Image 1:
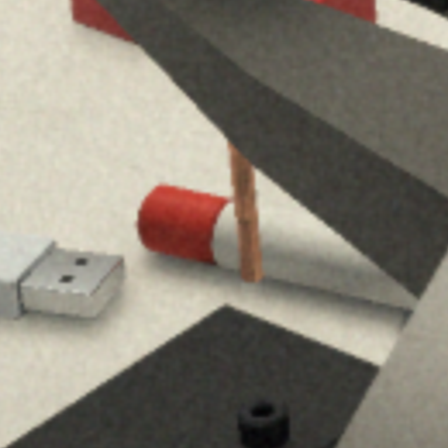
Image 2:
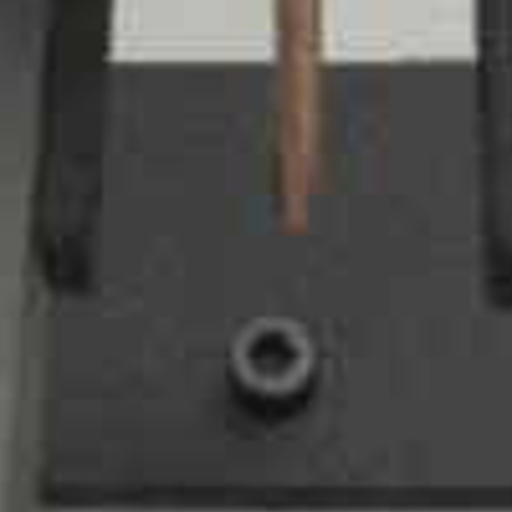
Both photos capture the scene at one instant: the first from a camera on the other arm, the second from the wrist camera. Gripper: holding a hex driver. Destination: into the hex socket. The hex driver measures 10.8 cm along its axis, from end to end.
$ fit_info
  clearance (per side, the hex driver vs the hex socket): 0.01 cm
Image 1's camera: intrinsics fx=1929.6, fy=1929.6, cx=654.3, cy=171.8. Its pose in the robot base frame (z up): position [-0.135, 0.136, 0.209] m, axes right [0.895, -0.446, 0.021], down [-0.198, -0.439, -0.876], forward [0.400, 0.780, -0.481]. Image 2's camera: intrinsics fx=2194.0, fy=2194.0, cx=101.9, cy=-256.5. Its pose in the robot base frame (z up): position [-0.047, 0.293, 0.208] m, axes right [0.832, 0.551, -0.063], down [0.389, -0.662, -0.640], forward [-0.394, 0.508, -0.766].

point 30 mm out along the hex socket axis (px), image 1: (244, 222)
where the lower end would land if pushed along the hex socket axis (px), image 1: (263, 400)
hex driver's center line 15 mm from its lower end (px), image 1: (243, 180)
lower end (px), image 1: (252, 278)

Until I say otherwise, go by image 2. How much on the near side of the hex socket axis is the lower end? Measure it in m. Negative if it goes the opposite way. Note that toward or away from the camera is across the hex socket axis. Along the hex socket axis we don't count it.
-0.0014

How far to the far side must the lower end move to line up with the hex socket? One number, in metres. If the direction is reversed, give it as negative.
-0.0014
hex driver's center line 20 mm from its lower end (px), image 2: (297, 56)
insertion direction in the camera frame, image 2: [0.06, 0.64, 0.77]
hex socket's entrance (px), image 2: (272, 353)
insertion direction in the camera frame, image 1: [-0.02, 0.88, 0.48]
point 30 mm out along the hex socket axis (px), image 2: (270, 156)
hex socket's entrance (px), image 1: (262, 409)

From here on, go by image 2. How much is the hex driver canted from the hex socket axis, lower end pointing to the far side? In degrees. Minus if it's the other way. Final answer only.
0
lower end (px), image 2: (296, 210)

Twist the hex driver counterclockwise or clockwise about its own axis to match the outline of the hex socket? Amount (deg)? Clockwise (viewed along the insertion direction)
Hard to tell from this view: somewhere between 23° clockwise and 9° counterclockwise. A closer look or another angle would help.
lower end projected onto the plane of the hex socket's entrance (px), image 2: (294, 336)
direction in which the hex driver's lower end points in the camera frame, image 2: [0.06, 0.64, 0.77]
